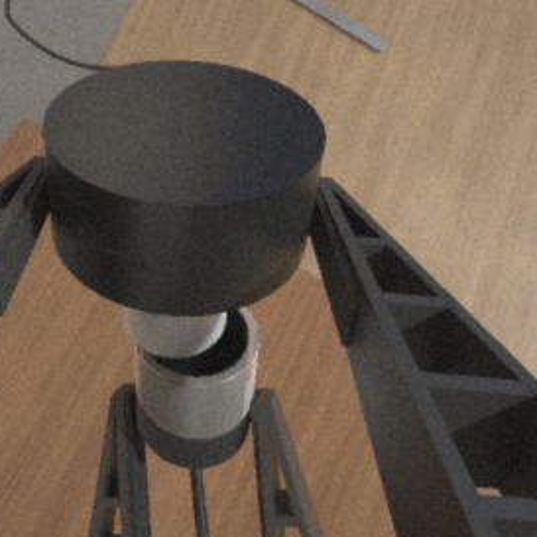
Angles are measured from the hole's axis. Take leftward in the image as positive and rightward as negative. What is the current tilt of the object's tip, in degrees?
2.0°

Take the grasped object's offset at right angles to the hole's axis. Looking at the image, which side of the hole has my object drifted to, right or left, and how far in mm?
Left, 6 mm

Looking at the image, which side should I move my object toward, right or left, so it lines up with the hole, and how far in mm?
Right, 6 mm

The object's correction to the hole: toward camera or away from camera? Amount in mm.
Toward camera, 3 mm.

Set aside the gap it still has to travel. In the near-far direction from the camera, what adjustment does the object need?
Move it nearer the camera.

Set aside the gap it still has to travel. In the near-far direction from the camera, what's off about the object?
It's too far from the camera.
